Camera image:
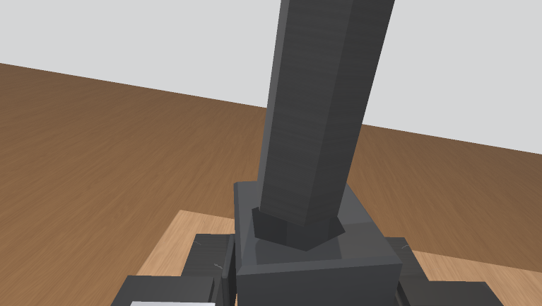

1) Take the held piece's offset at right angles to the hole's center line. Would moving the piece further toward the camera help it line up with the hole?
Yes
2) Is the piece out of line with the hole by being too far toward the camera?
No
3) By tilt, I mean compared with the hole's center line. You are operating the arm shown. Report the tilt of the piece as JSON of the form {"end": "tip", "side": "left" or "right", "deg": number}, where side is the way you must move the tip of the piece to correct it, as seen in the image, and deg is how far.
{"end": "tip", "side": "right", "deg": 7}
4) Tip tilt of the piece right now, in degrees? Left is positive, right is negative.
+7°
